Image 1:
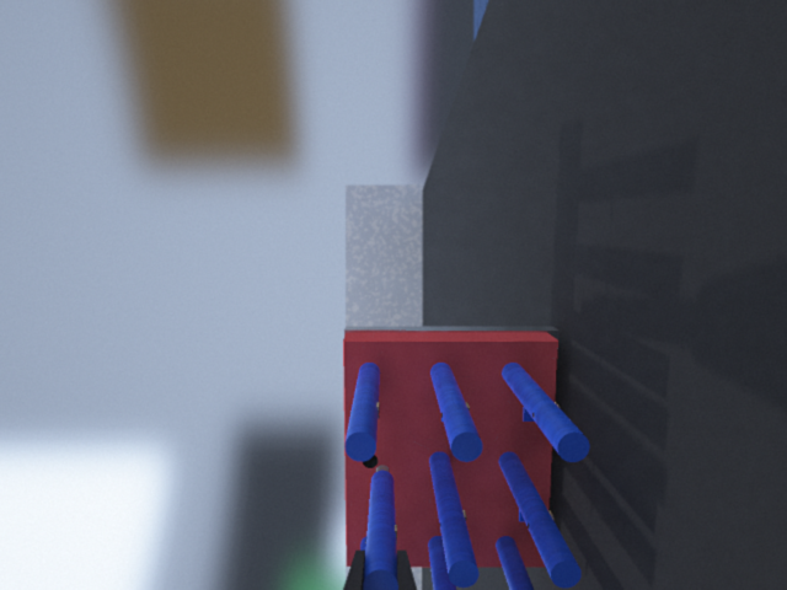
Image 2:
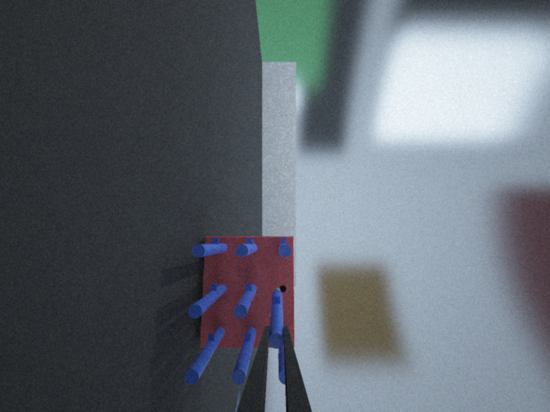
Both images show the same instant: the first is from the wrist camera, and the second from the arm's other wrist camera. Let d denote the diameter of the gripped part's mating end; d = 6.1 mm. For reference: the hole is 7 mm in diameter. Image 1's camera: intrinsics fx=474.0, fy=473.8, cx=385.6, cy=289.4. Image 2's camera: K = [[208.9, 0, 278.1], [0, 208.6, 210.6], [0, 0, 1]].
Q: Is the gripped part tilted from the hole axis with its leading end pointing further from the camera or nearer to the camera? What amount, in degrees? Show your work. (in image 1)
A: Leading end at [382, 472]
50 mm back along its center line: [381, 533]
If it were straight, that would be at [380, 556]
The difference has a component of 21.1 px nearer to the camera
At about 2.93 px/mm, that's 21.1 / 2.93 = 7.2 mm
Its tail end leans asin(7.2 / 50) = 8° that way, so its leading end points further from the camera
So: further, 8°
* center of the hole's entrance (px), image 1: [370, 460]
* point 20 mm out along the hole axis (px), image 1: [368, 486]
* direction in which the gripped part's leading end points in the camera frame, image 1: [0.00, 0.00, 1.00]
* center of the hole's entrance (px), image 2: [282, 288]
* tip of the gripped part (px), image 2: [277, 290]
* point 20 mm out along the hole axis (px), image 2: [283, 293]
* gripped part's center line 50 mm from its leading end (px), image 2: [276, 317]
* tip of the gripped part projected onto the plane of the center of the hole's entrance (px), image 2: [277, 288]
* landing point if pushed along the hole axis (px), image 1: [382, 461]

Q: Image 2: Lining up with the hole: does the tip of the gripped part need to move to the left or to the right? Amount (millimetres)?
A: right, 5.6 mm

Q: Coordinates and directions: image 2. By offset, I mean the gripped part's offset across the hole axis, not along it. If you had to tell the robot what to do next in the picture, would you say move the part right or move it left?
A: I'd say move it right.
